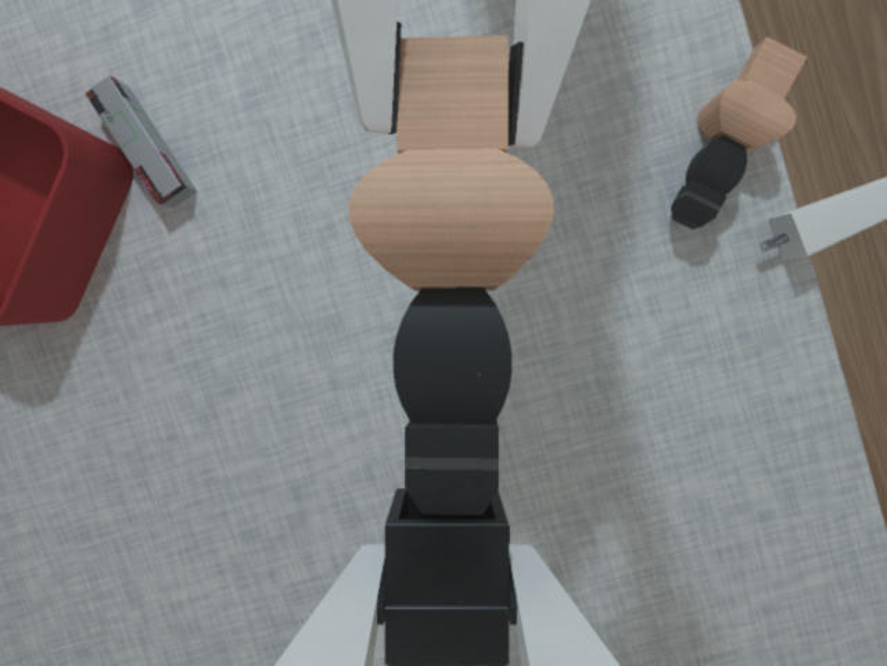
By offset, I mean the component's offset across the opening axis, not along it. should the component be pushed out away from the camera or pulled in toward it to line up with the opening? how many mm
pushed out away from the camera, 4.6 mm
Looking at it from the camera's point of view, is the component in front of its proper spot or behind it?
front
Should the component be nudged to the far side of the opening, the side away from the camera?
Yes
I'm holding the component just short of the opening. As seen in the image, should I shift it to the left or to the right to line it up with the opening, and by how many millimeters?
To the left, 1.5 mm
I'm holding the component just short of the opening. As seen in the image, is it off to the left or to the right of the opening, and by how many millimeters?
To the right, 1.5 mm
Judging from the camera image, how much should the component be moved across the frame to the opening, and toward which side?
1.5 mm toward the left
